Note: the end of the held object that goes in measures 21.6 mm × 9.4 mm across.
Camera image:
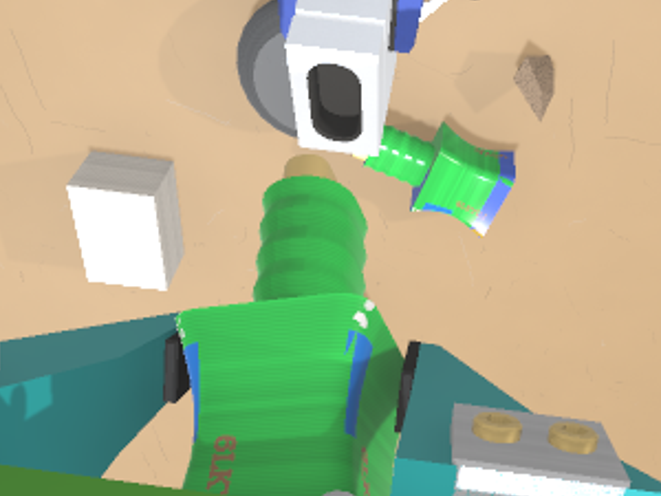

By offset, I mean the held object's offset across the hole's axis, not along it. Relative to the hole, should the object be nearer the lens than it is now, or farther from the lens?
Farther
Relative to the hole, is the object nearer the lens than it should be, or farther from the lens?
Nearer
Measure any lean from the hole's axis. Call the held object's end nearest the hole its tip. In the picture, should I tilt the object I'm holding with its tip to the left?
No
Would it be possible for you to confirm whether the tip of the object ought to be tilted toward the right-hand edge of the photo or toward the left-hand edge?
It ought to be tilted toward the right-hand edge.
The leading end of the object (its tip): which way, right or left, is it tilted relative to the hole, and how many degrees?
Left, 7°
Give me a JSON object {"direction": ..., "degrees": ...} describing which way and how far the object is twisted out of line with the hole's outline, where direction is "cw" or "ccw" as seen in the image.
{"direction": "ccw", "degrees": 15}
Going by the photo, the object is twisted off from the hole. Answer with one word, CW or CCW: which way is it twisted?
CCW
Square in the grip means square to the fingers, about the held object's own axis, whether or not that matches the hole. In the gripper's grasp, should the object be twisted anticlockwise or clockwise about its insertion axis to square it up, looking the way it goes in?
Clockwise
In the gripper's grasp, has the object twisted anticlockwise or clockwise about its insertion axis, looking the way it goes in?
Anticlockwise
